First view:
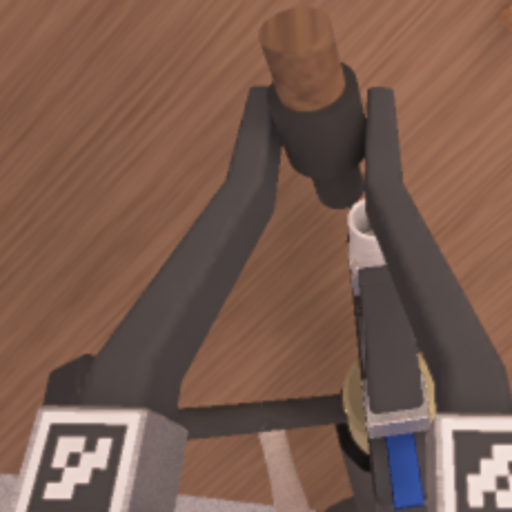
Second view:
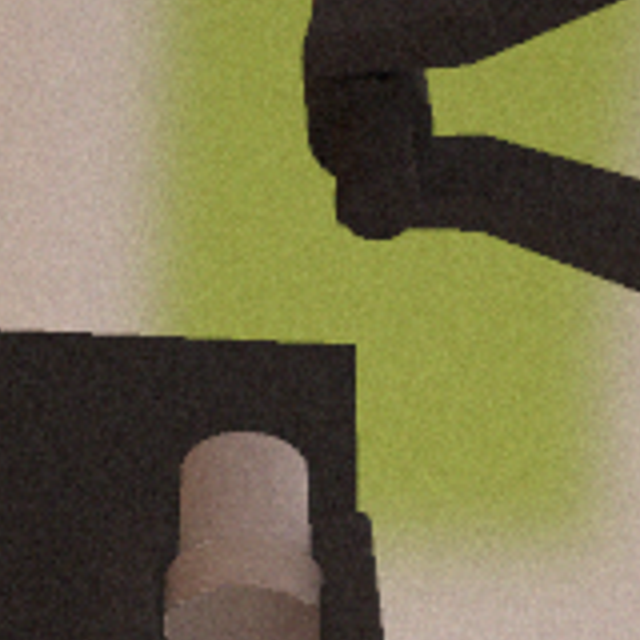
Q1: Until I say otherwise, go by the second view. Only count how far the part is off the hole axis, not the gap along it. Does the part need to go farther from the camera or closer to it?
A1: Farther from the camera, by 8.3 mm.
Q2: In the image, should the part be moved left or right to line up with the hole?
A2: Left
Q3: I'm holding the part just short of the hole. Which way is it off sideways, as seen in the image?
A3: Right.
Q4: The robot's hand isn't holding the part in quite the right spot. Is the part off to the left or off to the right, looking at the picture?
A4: It's off to the right.
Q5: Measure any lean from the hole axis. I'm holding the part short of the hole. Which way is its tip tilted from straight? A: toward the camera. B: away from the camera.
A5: B
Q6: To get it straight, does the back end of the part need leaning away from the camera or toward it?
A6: Away from the camera
